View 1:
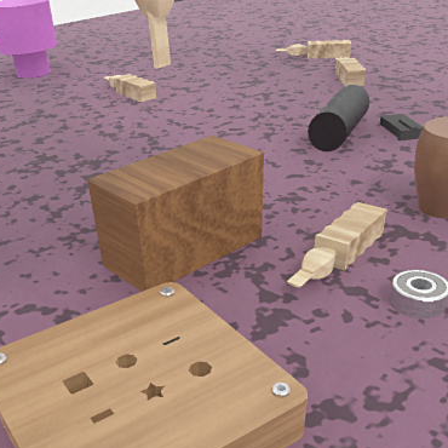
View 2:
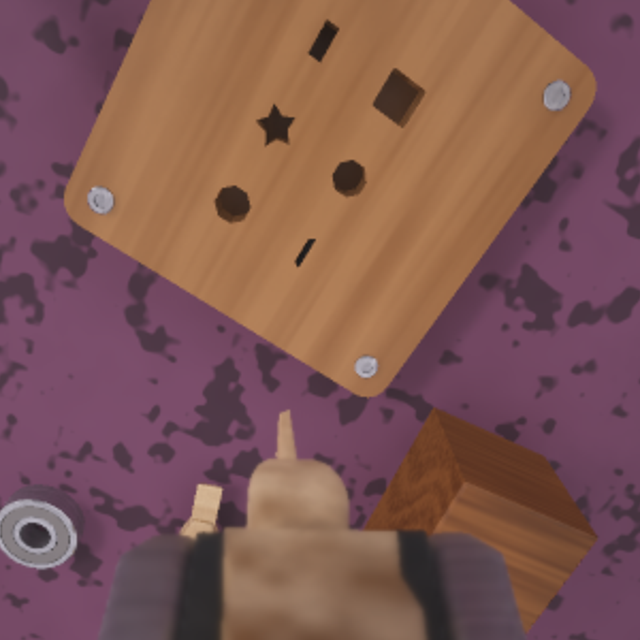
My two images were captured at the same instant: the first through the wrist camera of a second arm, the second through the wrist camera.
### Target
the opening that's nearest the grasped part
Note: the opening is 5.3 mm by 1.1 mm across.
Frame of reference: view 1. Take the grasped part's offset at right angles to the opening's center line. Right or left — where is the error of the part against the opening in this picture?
Right

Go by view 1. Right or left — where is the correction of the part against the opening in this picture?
Left

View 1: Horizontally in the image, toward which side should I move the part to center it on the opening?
The left.

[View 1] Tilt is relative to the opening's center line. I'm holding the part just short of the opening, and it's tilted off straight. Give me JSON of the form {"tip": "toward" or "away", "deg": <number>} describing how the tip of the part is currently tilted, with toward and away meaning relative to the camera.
{"tip": "toward", "deg": 5}

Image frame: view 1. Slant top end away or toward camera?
toward

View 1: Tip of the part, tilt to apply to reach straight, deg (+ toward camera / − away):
-5°

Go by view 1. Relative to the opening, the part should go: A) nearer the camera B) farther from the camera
A

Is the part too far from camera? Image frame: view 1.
Yes

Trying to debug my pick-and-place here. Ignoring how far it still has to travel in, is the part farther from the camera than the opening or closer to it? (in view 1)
Farther
